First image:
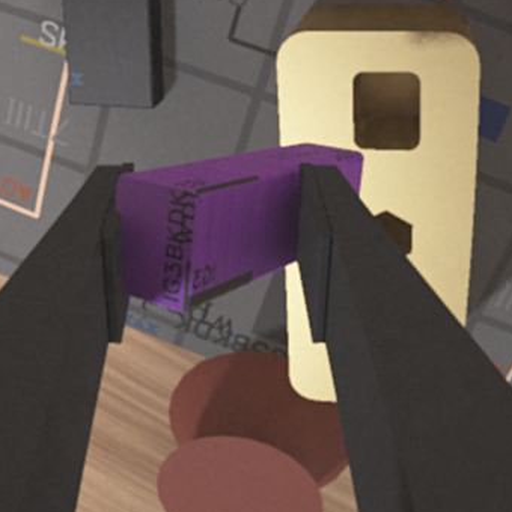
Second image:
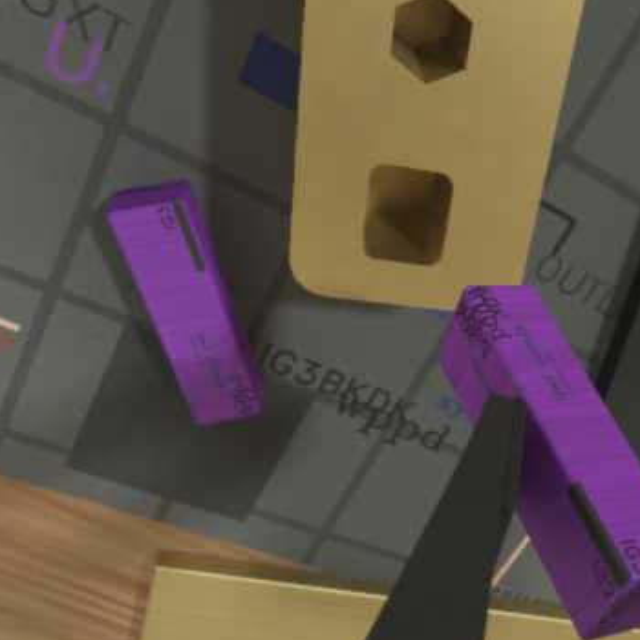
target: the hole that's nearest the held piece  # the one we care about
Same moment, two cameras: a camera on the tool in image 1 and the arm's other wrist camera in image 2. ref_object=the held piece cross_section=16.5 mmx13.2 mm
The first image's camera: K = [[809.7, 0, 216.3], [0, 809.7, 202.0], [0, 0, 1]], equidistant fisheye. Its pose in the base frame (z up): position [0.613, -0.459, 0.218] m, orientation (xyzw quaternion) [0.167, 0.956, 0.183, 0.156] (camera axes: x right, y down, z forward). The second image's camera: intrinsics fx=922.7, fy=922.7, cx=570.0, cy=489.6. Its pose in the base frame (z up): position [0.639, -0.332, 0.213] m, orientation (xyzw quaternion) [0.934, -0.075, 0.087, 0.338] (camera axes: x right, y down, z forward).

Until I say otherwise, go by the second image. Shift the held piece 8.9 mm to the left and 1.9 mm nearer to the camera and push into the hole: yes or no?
No. Swing the held piece's back end 11.0° to the left and 20.0° nearer to the camera, pivoting on its leading end. Twist it 4.1° anticlockwise, as seen from its back end. Then make that move, and guide it straight in.

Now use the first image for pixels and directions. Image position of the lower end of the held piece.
(328,189)

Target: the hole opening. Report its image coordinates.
(386,111)

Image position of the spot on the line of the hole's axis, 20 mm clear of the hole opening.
(382,139)

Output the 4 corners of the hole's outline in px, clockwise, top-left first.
(351,71), (421,72), (420,151), (353,149)

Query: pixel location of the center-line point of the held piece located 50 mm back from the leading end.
(177,235)

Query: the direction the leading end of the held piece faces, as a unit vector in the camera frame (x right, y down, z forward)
[0.53, -0.14, 0.84]

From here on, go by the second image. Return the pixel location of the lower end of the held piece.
(484,322)

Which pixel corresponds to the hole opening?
(407,216)

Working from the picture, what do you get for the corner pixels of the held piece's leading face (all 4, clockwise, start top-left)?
(464,284), (535,284), (503,356), (435,360)

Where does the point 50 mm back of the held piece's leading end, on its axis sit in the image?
(621,569)

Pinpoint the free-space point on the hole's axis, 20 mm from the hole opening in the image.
(415,260)

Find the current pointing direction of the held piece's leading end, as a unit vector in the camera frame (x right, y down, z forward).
[-0.43, -0.78, 0.46]

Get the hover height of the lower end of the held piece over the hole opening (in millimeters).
44.6 mm

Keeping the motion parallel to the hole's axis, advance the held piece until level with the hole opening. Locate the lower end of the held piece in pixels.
(453,216)

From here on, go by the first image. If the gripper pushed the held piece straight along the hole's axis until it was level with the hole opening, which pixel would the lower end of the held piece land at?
(349,117)

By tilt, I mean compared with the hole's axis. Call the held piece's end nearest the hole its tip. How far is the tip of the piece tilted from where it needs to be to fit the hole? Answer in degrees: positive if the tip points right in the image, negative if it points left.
+20.2°

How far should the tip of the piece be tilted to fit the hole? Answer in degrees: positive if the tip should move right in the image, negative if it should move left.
-20.2°

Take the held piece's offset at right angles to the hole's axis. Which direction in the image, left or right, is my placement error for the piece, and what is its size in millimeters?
Left, 8.5 mm

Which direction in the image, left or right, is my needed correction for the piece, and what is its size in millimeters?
Right, 8.5 mm

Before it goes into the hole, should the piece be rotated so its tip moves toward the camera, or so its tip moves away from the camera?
It should be rotated so its tip moves toward the camera.

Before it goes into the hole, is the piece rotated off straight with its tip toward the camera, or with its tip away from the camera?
It's rotated with its tip away from the camera.

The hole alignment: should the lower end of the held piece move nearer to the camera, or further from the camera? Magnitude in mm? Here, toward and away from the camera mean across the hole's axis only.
nearer, 3.4 mm

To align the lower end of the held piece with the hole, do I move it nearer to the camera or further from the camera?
nearer
